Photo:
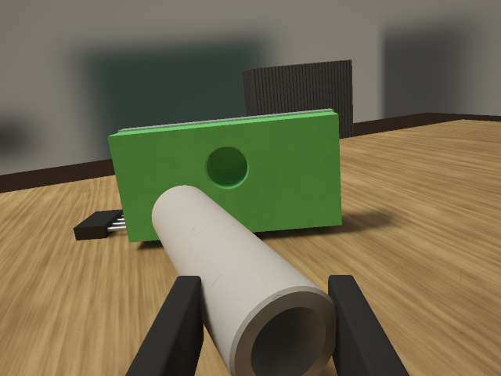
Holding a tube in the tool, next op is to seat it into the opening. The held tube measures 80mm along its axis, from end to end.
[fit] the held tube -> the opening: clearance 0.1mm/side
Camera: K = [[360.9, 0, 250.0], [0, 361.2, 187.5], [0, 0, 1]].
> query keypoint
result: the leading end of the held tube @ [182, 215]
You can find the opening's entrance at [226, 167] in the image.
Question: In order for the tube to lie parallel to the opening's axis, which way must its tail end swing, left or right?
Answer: Left
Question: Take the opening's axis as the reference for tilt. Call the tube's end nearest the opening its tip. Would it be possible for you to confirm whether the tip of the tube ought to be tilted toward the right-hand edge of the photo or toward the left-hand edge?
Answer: It ought to be tilted toward the right-hand edge.
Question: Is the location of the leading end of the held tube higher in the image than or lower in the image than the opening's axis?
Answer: Lower
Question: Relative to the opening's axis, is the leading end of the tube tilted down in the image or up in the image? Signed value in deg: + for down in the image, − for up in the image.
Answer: 1
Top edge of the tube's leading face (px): [181, 185]
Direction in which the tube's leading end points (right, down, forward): [-0.41, -0.23, 0.88]
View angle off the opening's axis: 14°
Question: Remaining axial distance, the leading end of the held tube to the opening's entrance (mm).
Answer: Unclear when looking along the axis: roughly 56 to 77 mm. A side view would help.
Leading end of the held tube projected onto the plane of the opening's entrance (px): [208, 171]
